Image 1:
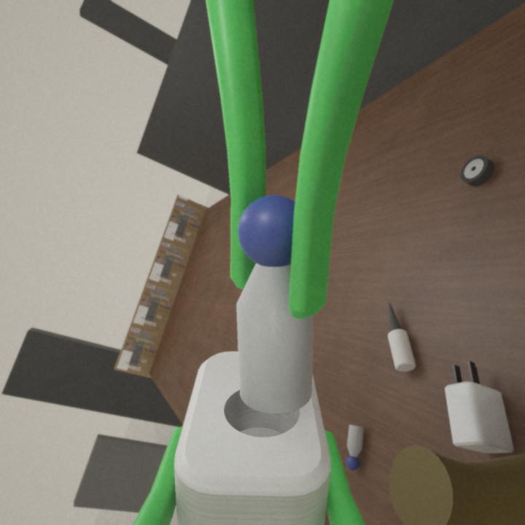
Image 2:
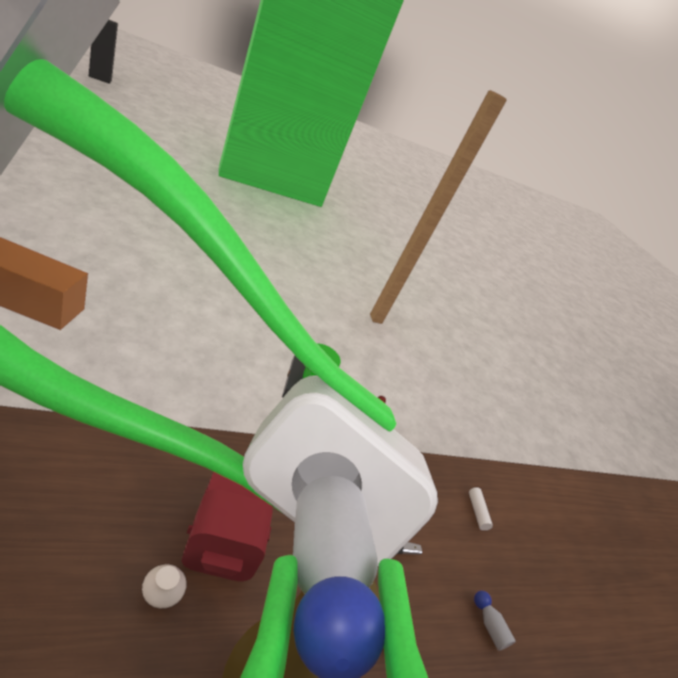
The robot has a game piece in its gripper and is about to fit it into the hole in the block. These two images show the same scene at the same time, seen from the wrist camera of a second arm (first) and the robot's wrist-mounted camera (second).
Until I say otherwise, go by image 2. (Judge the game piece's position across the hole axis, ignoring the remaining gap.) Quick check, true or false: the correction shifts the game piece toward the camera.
True

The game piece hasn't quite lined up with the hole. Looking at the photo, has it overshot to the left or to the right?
It has overshot to the right.

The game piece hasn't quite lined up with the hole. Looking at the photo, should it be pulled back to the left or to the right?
It should be pulled back to the left.

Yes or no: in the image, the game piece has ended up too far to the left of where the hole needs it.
No

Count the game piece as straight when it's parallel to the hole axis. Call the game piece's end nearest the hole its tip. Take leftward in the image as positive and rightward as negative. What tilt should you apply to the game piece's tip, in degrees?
-4°
